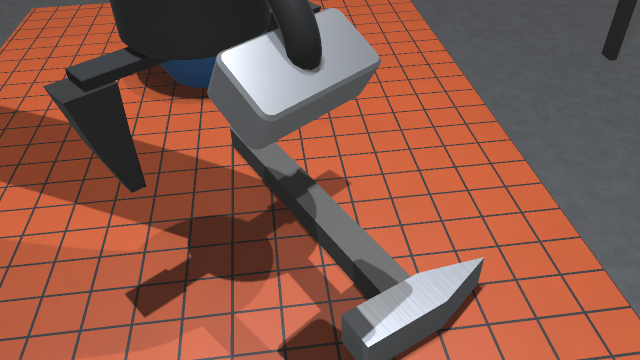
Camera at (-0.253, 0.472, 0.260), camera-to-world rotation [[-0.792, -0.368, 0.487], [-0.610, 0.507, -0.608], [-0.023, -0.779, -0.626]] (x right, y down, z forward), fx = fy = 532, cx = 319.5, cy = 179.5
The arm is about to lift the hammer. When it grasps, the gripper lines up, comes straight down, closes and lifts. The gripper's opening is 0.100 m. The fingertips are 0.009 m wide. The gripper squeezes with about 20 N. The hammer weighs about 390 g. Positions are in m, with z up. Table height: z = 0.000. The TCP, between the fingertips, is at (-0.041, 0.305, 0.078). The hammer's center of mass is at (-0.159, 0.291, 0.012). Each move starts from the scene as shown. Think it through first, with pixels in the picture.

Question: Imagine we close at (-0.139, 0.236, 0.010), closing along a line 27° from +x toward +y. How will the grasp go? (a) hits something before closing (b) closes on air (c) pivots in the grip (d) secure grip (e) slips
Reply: Open fingertips: (336, 221) and (487, 238)
Their height above the table: 0.010 m
Way in: a finger hits the hammer at (333, 217).
Answer: a

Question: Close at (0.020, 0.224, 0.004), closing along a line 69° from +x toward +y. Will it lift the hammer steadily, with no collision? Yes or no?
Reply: Open fingertips: (193, 167) and (302, 129)
Their height above the table: 0.004 m
Way in: clear.
The fingers overlap it by 0.014 m from their tips.
Width at the pads: 0.021 m
Once gripped, the pads press on it head-on.
Weight: about 390 g
Center of mass: (392, 294), 0.191 m horizontally from the middle of where it's gripped
That's more twist than the pads can resist.
Answer: No
